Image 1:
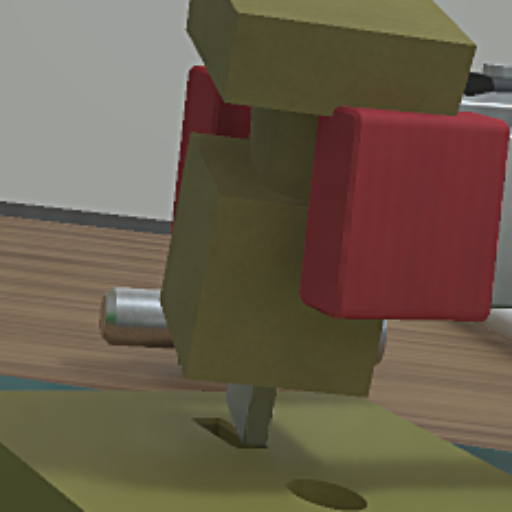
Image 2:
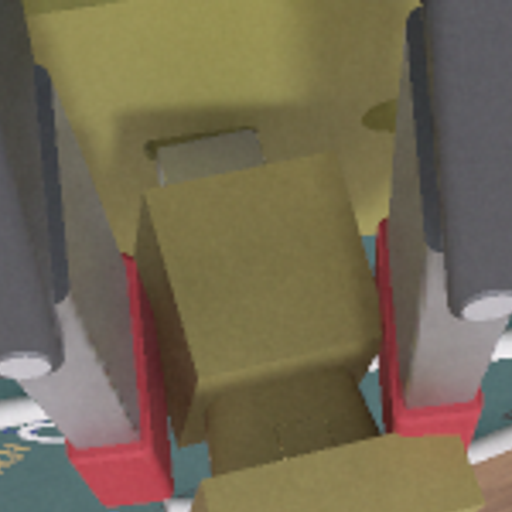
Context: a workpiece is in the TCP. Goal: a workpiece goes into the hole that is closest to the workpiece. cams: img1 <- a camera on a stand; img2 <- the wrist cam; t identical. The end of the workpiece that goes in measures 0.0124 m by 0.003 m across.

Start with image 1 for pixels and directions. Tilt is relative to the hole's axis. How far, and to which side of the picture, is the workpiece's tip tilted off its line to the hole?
4.6° to the left
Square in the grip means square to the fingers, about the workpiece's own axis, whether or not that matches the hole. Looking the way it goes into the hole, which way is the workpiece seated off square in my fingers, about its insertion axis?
Clockwise
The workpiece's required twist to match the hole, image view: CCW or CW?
CCW
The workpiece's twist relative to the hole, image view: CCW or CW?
CW
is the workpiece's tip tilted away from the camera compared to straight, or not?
yes
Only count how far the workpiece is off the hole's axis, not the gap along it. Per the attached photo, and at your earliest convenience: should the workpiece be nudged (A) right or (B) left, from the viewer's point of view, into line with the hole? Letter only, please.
B
